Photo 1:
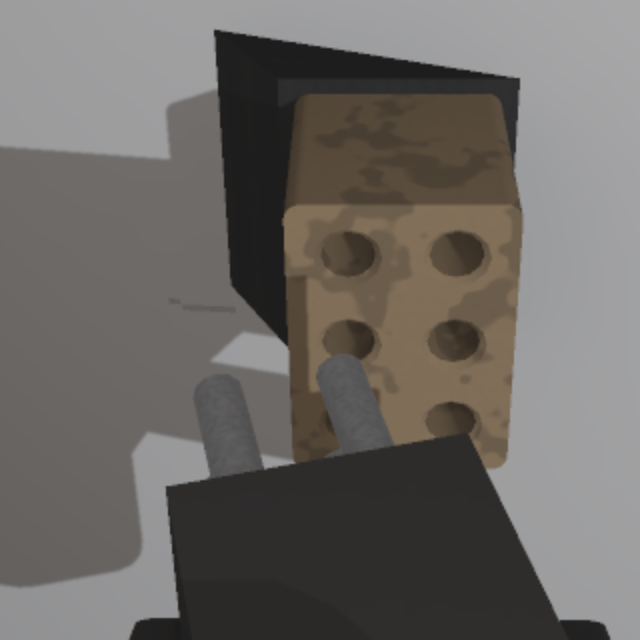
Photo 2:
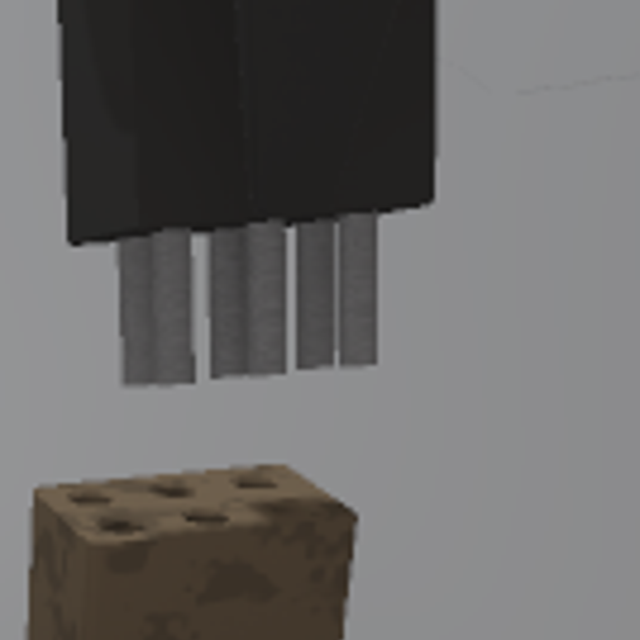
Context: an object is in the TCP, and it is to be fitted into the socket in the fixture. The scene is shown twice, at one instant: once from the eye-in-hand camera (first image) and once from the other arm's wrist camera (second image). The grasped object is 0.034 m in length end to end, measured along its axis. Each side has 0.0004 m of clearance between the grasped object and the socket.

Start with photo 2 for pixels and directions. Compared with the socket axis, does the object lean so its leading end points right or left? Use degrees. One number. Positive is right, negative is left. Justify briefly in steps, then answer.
Leading end at (247, 376)
10 mm back along its center line: (245, 252)
If it were straight, that would be at (259, 254)
The difference has a component of 13.5 px left
At about 12.38 px/mm, that's 13.5 / 12.38 = 1.1 mm
Its back end leans asin(1.1 / 10) = 6° that way, so its leading end points right
Answer: 6
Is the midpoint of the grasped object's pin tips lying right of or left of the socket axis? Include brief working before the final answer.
Leading end at (247, 376), socket at (191, 502)
Gap along the axis ≈ 13.4 mm
Pushed straight in, it lands at (233, 529)
Its miss has a component of 44.3 px right
Scale that way ≈ 11.41 px/mm
Offset = 44.3 / 11.41 = 3.9 mm
Answer: right
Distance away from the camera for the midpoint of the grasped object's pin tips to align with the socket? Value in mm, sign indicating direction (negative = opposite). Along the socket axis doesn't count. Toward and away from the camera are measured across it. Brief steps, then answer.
Photo 2: leading end at (247, 376), socket at (191, 502)
Photo 1: leading end at (283, 476), socket at (401, 345)
Let g be the gap along the axis, d the offset away from photo 2's camera, and s the offset to the right in photo 2
s ≈ 3.9 mm
In photo 2 it looks 10.5 mm out along the axis: 0.95 g + 0.3 d = 10.5
In photo 1 it looks -8.3 mm across the axis (right is positive): 0.9 d - 0.43 s = -8.3
Solving: g = 13.4 mm, d = -7.4 mm
Answer: 7.4
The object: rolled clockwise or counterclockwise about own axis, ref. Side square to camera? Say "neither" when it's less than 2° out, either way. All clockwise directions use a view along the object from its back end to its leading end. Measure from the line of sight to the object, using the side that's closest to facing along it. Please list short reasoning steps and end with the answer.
Across its leading end, its midline runs from (145, 386) to (348, 366)
Square to the camera, that would run from (138, 386) to (359, 366)
So it's rolled about 23° counterclockwise
Answer: counterclockwise
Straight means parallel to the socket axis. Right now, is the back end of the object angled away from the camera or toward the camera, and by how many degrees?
Away from the camera, 13 degrees
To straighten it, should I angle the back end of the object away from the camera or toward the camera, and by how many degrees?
Toward the camera, 13 degrees
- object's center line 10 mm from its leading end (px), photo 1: (316, 588)
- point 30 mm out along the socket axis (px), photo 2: (220, 152)
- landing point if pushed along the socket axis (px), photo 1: (293, 351)
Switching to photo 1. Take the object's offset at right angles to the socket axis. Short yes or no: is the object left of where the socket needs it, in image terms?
Yes
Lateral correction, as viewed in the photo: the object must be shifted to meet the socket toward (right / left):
Right
